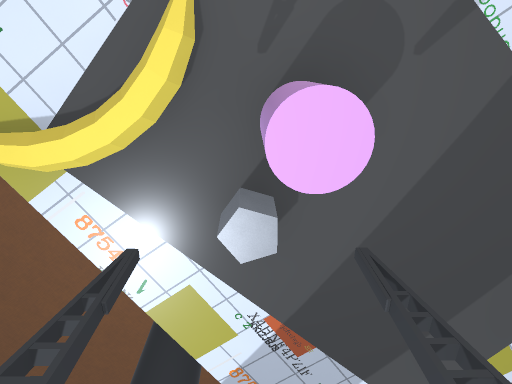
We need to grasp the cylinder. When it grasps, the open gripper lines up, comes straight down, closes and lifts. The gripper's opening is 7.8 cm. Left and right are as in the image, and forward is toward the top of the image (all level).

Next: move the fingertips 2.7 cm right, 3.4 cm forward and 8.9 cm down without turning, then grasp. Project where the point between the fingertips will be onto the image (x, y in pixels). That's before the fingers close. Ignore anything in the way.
[293, 122]

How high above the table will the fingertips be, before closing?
1.6 cm

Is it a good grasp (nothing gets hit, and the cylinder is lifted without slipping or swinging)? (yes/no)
yes

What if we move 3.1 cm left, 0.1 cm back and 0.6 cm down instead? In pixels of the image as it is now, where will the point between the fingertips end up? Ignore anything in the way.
[166, 247]

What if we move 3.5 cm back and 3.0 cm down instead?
[248, 281]

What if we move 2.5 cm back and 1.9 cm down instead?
[248, 279]

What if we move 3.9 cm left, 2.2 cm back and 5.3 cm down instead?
[176, 236]
